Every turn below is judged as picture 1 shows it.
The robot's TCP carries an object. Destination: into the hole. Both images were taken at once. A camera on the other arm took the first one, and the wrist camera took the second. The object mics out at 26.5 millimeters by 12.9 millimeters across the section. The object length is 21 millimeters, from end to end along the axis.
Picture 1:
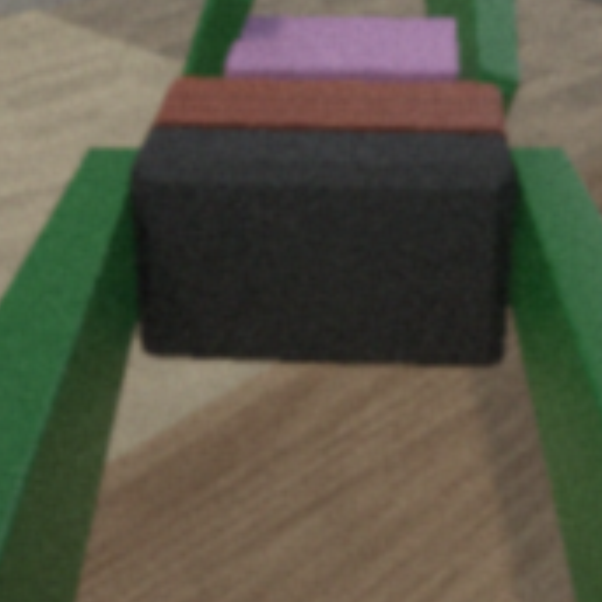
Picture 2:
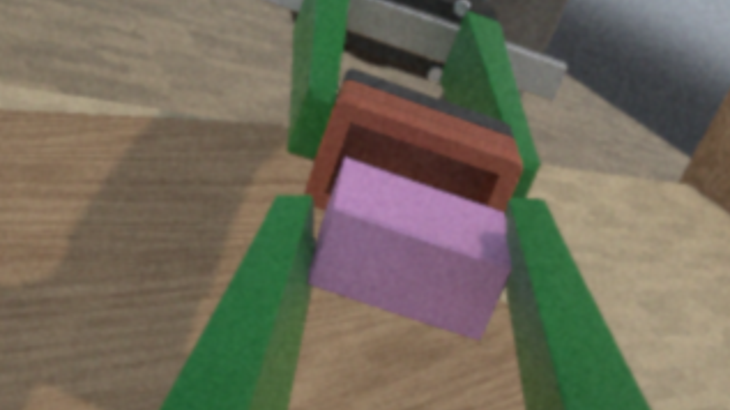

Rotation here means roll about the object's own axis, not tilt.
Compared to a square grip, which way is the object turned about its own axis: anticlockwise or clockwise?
Anticlockwise
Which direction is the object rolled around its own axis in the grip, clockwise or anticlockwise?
Anticlockwise
